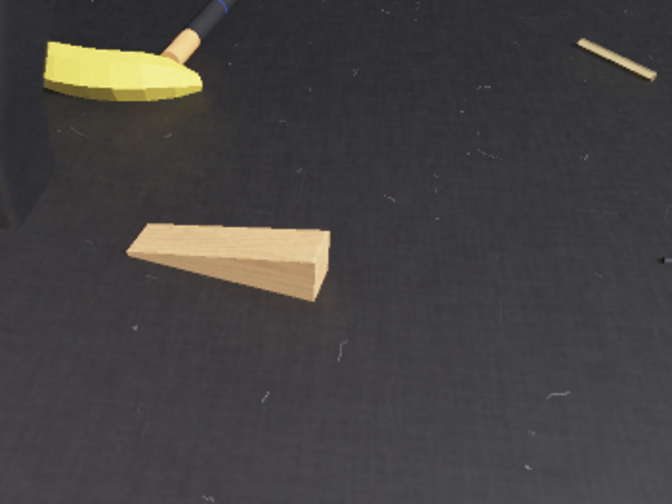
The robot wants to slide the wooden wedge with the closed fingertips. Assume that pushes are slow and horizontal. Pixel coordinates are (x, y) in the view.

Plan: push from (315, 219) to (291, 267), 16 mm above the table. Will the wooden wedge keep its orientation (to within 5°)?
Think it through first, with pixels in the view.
In the view, it goes mostly down.
The center of mass is at (250, 255). Projected to the push's height, it's at (249, 246).
The push's line passes right of the center of mass.
Pushing down, right of the center of mass, turns it clockwise.
Answer: No.
